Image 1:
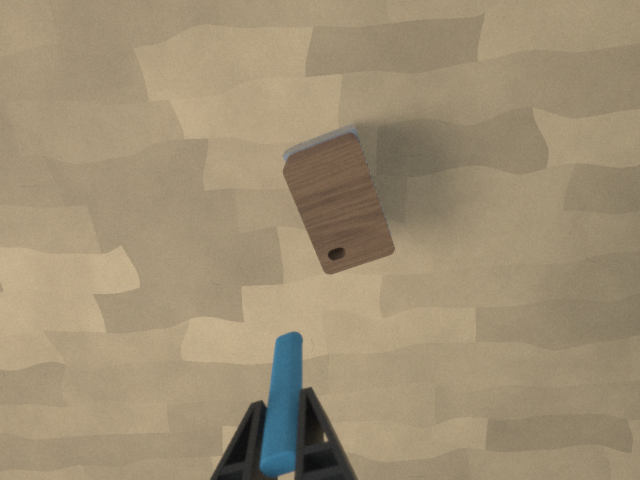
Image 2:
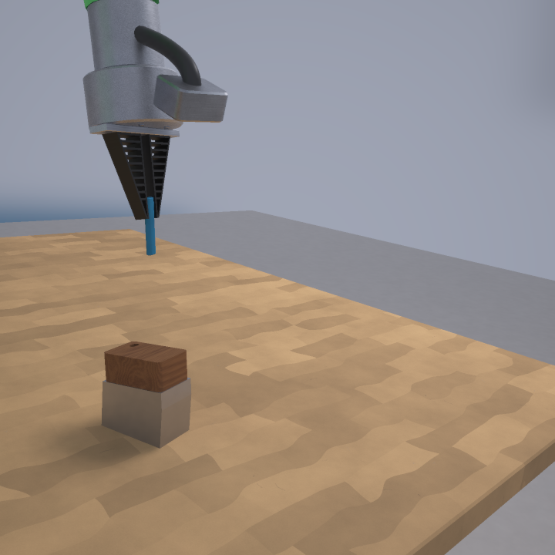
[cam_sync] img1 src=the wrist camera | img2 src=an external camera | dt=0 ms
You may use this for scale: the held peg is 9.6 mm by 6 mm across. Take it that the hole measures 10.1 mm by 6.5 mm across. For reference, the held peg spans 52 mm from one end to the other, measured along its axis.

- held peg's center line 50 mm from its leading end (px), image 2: (148, 199)
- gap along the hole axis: 83.9 mm
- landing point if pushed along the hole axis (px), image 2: (155, 342)
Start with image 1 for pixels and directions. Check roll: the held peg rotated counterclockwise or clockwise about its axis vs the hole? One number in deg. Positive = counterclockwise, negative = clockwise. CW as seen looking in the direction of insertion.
0
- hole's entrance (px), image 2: (134, 345)
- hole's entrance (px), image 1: (336, 253)
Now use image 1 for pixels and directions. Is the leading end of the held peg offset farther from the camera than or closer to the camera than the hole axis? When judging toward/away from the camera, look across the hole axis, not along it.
closer
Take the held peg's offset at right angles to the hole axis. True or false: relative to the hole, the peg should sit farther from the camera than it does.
True
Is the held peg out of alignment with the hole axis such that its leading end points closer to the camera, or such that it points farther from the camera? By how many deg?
farther, 5 degrees
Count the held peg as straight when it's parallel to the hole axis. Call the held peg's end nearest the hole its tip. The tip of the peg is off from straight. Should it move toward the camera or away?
toward
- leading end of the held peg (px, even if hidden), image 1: (289, 340)
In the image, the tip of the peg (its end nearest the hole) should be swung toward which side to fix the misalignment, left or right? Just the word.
right
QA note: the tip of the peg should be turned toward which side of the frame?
Right
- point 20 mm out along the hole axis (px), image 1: (338, 270)
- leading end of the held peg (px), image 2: (151, 254)
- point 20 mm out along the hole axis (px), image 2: (133, 324)
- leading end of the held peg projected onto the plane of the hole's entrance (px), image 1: (301, 243)
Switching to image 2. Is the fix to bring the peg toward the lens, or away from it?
Toward the lens, 3.8 mm.
